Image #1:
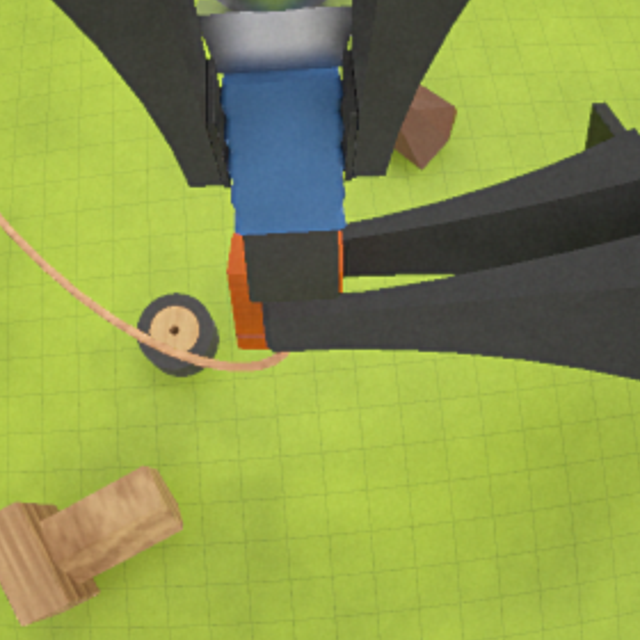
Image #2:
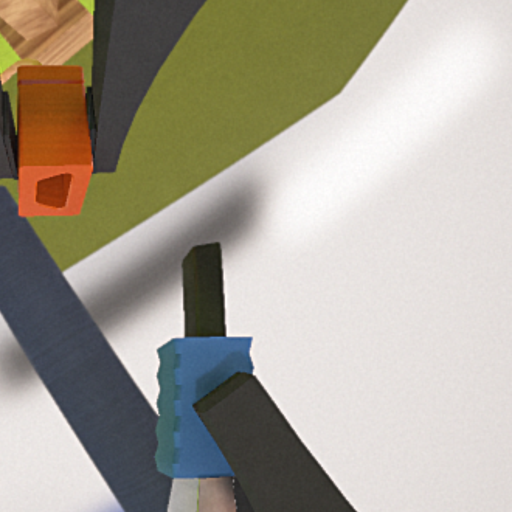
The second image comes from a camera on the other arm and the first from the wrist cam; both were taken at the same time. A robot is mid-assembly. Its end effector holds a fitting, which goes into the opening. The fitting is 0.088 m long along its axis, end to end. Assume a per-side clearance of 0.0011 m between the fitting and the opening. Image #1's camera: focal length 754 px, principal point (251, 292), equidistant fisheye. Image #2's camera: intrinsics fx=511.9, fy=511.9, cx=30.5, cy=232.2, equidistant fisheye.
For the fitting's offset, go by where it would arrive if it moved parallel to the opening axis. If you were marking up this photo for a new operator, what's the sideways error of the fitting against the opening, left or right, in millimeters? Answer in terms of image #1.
Right, 1.3 mm
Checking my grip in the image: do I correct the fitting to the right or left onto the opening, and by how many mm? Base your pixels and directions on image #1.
Left, 1.3 mm
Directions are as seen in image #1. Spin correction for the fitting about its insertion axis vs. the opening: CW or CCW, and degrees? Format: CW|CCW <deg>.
CW 4
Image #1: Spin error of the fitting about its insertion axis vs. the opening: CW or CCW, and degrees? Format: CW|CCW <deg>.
CCW 4
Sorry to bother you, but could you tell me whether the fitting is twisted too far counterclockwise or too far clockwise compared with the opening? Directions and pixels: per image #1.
Counterclockwise
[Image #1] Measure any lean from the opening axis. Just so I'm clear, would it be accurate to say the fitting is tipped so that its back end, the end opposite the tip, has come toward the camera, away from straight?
No
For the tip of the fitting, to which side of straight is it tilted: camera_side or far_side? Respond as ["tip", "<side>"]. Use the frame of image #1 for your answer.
["tip", "camera_side"]
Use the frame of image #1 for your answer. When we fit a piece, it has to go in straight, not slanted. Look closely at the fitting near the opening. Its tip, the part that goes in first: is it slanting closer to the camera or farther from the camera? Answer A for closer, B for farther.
A
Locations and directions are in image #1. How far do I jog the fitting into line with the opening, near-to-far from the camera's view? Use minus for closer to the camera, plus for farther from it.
+32.8 mm
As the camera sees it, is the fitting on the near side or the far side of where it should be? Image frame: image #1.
the near side
